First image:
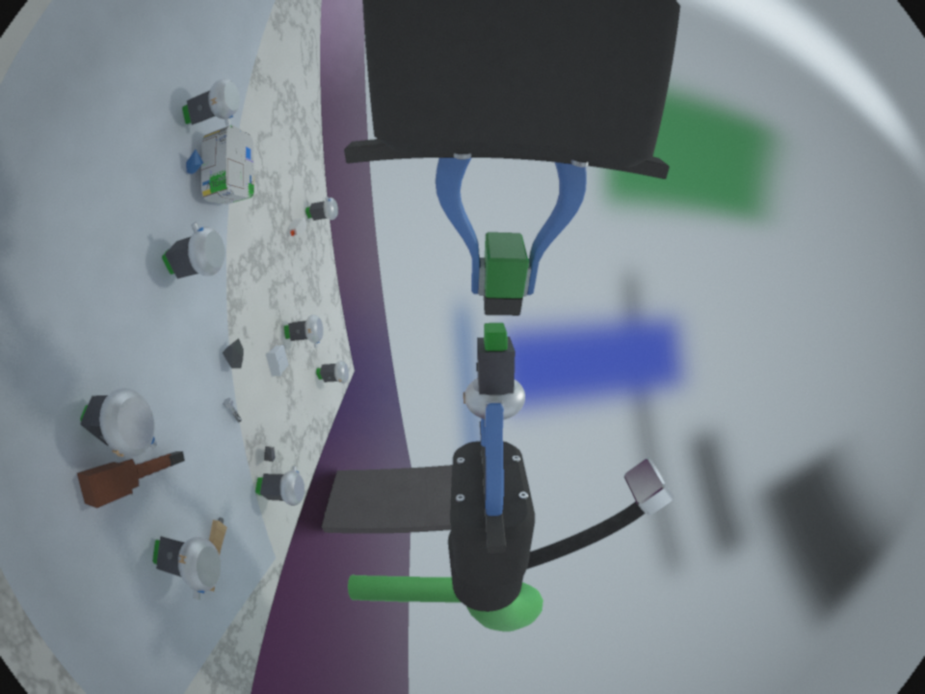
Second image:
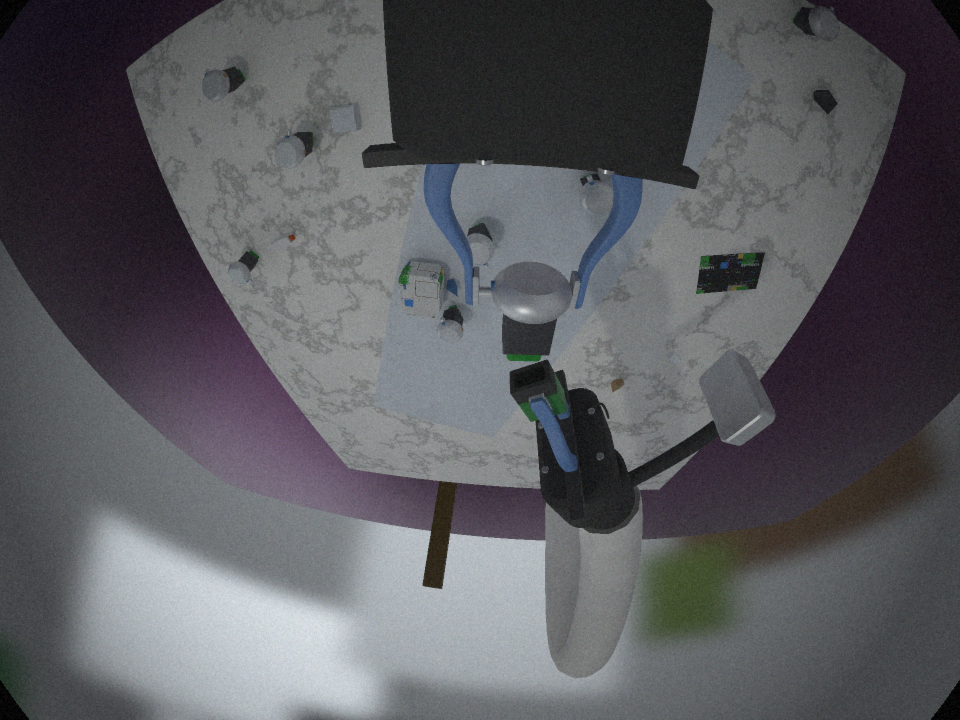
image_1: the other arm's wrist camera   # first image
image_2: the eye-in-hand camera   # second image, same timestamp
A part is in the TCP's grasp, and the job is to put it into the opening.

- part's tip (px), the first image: (495, 327)
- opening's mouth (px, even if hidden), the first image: (500, 299)
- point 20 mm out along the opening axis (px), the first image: (497, 330)
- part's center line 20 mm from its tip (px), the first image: (495, 366)
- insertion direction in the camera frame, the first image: [0.00, -0.66, -0.75]
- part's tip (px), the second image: (523, 353)
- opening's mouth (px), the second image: (529, 376)
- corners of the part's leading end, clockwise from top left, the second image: (506, 345), (538, 346), (540, 361), (507, 360)
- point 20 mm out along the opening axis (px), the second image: (513, 350)
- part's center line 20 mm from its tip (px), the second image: (527, 322)
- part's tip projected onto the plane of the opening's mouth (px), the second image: (534, 372)
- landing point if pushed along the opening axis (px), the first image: (497, 303)

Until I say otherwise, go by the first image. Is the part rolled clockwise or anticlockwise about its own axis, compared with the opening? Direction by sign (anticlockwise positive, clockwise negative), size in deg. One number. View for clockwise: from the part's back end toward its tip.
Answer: -1

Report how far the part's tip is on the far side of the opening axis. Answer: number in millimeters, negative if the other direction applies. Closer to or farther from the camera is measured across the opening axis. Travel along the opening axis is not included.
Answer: -3.1

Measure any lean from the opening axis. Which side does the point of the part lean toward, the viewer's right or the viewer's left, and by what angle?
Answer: The viewer's left, 6°

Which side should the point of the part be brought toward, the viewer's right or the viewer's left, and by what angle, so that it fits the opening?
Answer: The viewer's right, 6°

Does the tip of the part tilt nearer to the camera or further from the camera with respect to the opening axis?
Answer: further

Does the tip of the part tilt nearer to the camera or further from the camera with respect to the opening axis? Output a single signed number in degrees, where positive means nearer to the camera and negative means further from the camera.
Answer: -27
